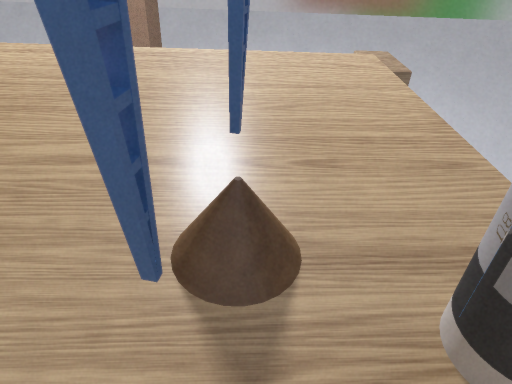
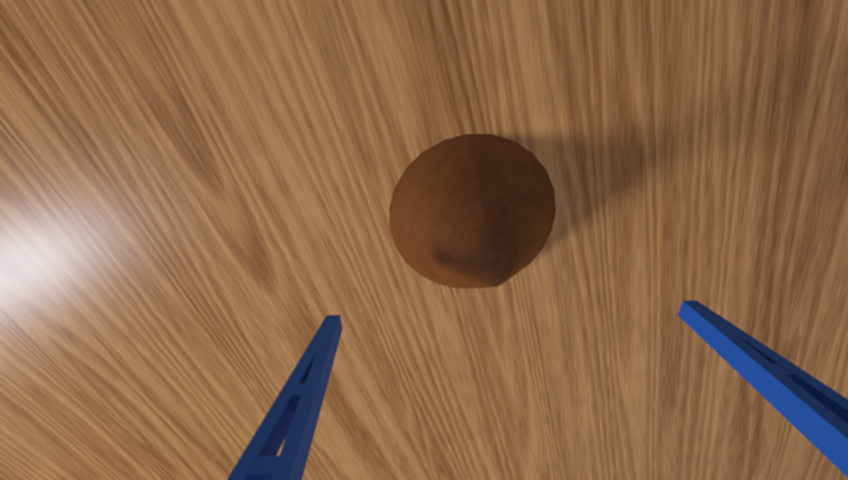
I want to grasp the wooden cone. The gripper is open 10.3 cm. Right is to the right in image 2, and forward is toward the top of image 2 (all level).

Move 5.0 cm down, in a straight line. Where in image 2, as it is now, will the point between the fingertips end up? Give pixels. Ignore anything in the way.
(482, 241)

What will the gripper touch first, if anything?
The table
